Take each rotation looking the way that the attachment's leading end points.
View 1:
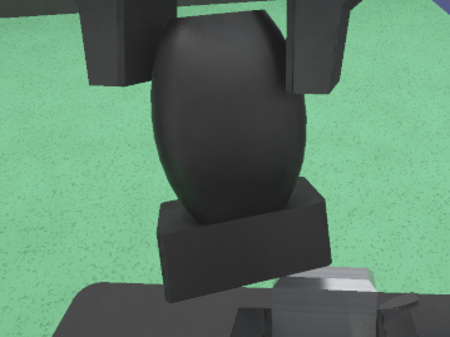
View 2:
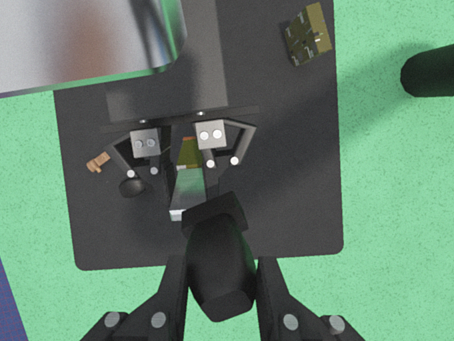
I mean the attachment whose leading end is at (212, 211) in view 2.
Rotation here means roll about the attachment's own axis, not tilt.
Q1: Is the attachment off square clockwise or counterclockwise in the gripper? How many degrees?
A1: 24.0° counterclockwise
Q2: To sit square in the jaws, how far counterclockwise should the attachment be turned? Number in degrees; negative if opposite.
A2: -24.0
